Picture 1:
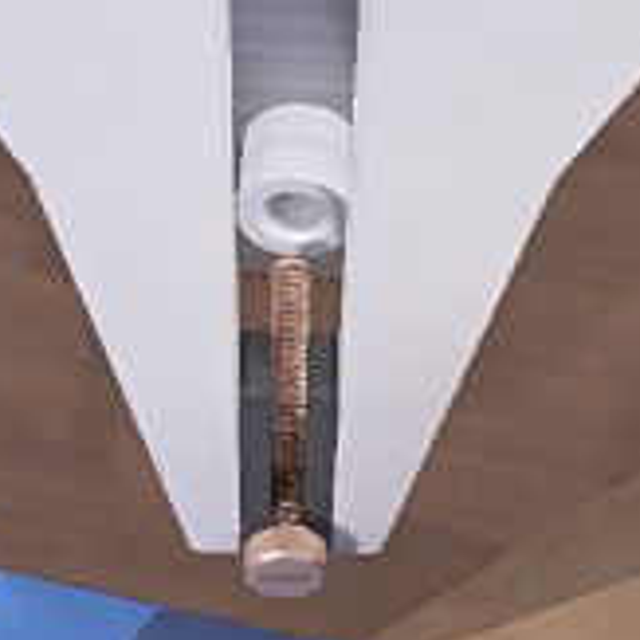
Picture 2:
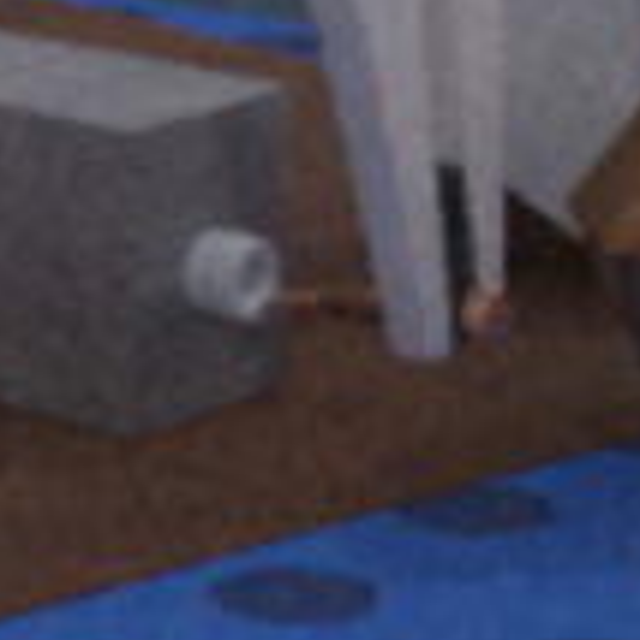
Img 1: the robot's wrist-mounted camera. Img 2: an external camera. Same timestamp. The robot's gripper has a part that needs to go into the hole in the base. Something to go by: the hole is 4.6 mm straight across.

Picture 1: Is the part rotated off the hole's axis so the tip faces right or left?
left
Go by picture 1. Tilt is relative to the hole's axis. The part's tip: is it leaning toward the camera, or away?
away
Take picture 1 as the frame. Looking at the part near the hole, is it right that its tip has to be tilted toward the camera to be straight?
Yes
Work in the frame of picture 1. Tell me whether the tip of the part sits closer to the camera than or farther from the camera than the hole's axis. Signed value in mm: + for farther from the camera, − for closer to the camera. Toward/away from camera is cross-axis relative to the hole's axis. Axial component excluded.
2
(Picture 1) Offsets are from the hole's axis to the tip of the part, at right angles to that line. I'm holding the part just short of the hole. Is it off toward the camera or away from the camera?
It's off away from the camera.
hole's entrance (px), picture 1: (294, 218)
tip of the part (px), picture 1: (290, 270)
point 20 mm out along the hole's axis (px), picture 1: (270, 467)
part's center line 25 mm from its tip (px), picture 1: (285, 562)
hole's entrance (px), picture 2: (256, 280)
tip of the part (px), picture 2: (279, 303)
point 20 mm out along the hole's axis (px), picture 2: (414, 315)
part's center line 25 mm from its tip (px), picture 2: (487, 314)
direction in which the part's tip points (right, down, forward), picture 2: [-0.75, 0.07, 0.65]
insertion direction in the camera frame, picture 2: [-0.71, -0.06, 0.70]
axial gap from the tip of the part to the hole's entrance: 3 mm
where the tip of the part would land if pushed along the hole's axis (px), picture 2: (256, 297)
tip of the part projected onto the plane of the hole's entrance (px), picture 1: (293, 235)
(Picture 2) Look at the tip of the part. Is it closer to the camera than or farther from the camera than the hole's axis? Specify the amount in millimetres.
farther, 1 mm
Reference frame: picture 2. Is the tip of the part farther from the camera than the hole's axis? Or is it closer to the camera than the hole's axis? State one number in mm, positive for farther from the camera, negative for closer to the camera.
1
